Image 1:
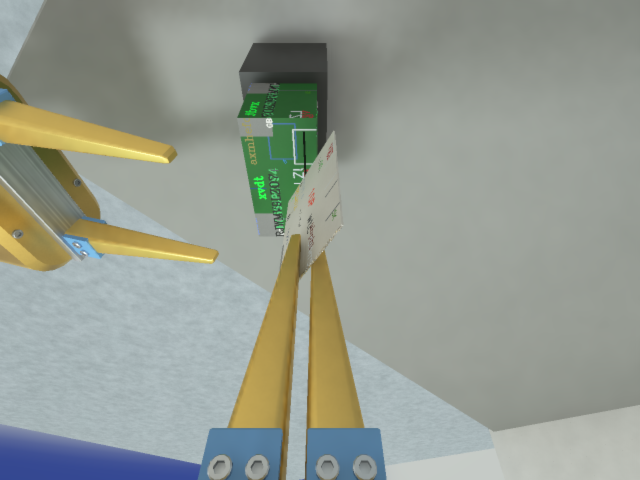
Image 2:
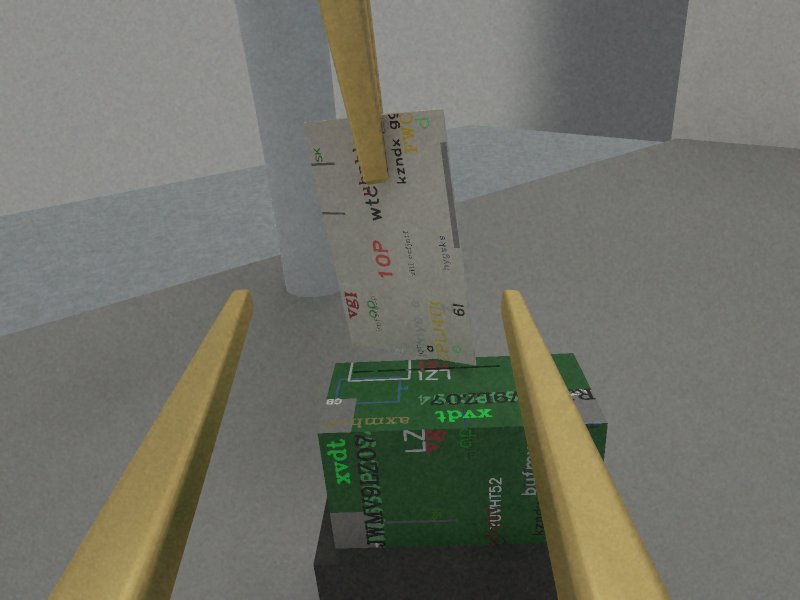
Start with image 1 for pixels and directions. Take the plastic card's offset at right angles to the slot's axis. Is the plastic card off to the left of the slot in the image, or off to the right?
It's off to the right.
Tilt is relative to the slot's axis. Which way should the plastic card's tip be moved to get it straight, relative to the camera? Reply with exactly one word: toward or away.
toward
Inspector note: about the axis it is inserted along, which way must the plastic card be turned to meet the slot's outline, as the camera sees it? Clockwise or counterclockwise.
counterclockwise
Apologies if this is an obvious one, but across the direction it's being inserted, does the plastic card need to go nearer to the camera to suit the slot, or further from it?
further
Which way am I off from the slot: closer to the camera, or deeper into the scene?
Closer to the camera.
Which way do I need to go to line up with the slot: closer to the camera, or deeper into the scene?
Deeper into the scene.
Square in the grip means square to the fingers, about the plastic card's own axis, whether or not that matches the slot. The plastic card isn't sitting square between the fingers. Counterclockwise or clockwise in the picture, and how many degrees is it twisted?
Clockwise, 31°
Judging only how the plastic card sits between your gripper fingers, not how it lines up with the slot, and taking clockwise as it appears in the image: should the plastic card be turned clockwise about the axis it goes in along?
No
